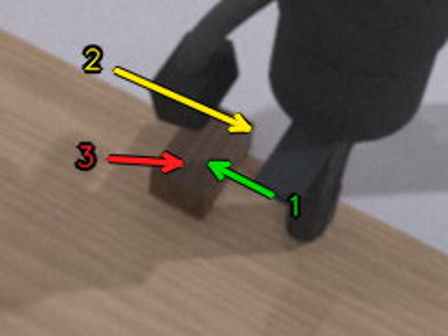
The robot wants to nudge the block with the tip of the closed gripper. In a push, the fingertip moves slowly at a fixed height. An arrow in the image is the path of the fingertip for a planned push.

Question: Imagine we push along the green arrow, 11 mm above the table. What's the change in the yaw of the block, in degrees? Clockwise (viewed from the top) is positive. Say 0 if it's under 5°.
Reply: 0
